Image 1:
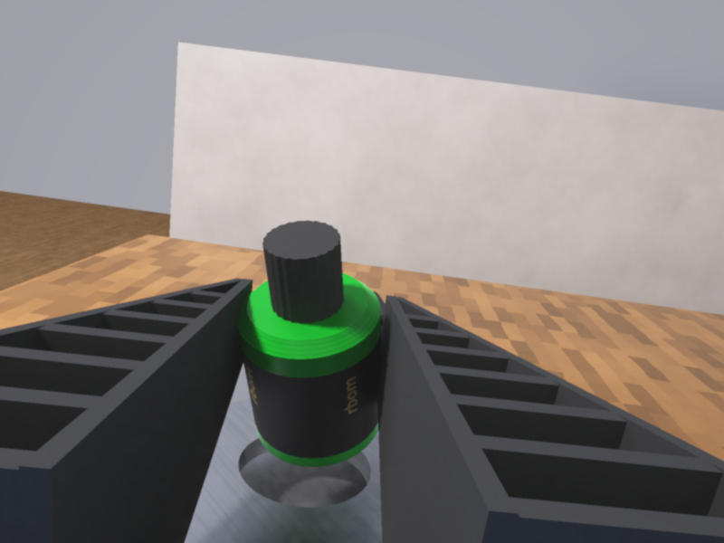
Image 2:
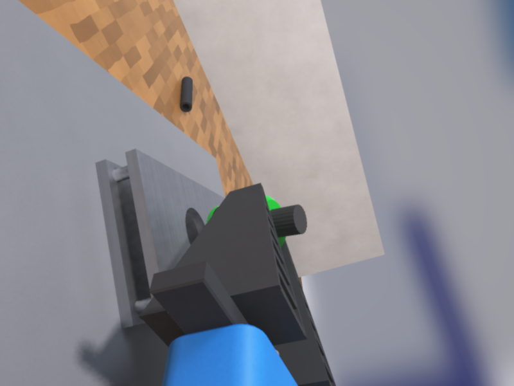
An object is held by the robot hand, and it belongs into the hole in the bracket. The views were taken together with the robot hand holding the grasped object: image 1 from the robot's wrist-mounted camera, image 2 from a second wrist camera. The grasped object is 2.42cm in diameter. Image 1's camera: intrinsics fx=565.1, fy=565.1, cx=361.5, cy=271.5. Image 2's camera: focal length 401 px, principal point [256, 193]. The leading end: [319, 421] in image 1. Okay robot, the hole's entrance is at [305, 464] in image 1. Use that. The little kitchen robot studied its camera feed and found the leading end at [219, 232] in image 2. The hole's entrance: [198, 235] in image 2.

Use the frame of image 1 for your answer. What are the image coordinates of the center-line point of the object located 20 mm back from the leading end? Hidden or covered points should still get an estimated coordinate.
[312, 343]
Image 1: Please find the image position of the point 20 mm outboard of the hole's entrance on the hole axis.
[316, 372]
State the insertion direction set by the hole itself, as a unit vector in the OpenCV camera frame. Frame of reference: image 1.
[-0.13, 0.96, 0.24]
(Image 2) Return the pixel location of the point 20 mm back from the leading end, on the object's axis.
[256, 226]
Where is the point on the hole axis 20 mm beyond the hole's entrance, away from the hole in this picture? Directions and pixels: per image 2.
[239, 223]
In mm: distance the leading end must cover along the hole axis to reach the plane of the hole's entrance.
10 mm
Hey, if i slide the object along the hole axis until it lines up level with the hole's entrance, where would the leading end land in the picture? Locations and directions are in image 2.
[200, 238]
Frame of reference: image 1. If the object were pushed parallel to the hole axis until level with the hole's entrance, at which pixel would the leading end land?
[314, 466]
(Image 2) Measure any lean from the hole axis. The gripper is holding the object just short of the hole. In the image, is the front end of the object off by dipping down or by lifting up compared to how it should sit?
up
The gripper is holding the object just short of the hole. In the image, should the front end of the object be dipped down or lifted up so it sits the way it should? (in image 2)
down
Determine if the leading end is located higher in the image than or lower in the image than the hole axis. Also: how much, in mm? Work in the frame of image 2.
2 mm lower
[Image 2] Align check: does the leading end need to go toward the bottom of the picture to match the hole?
No
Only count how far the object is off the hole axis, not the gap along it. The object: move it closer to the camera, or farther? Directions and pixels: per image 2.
Closer
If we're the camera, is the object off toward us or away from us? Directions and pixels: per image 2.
away from us
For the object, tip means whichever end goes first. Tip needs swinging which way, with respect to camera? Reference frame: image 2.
Toward the camera.
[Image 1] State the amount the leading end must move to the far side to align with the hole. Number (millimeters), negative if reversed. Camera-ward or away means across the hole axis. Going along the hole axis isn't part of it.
0
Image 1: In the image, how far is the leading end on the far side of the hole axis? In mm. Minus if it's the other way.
0
